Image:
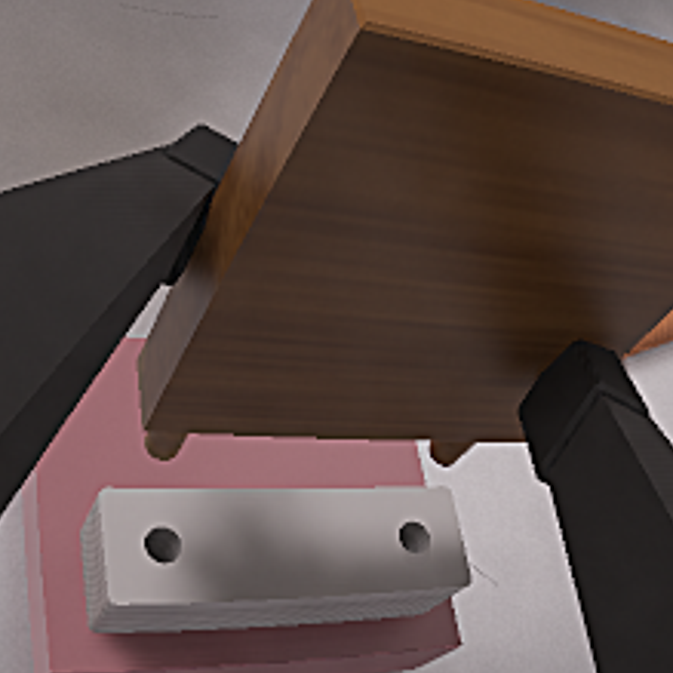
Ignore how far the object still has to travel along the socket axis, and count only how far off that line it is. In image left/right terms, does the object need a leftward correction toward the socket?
No

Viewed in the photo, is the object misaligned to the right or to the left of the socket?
Left

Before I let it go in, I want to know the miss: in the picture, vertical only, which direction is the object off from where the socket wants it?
Up

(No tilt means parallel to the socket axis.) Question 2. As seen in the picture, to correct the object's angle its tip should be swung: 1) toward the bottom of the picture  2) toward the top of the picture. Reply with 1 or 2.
2

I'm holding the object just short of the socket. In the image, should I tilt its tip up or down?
Up

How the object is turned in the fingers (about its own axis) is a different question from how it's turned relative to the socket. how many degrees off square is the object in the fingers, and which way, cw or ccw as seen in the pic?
29° ccw

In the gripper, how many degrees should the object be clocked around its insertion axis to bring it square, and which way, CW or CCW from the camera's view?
29° CW
